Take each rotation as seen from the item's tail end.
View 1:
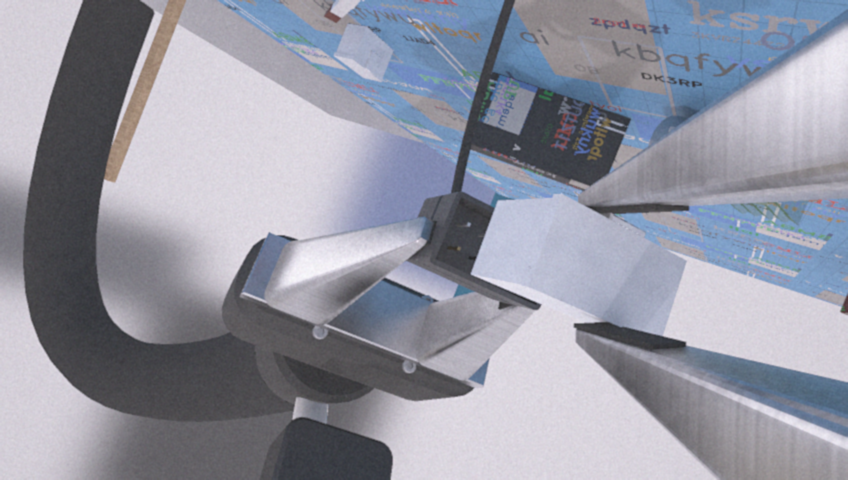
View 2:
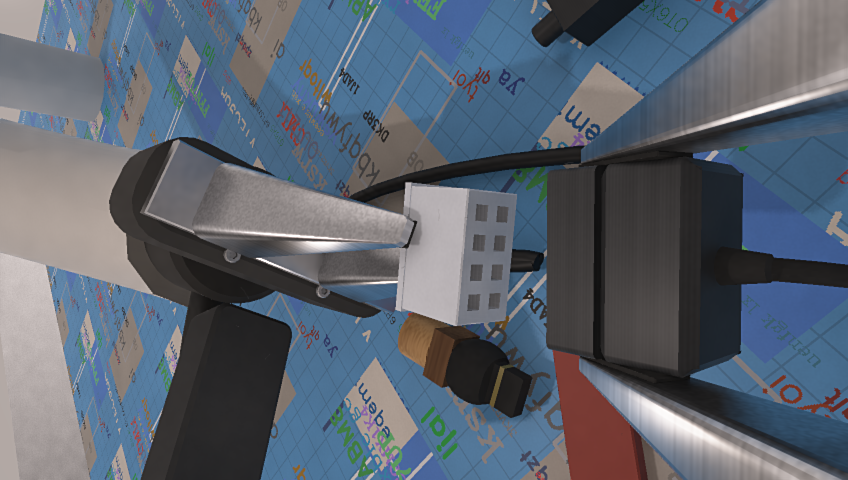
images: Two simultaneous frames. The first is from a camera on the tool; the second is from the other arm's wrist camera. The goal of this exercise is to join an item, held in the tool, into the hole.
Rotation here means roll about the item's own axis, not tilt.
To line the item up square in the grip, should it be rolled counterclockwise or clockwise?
Counterclockwise
